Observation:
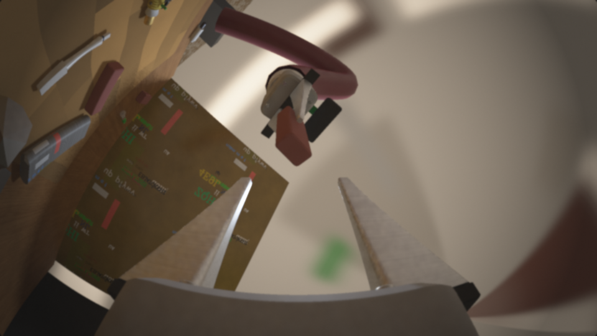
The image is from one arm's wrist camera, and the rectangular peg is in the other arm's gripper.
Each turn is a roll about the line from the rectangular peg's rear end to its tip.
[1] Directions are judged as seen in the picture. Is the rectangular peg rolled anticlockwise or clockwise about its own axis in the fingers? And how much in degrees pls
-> 13° clockwise
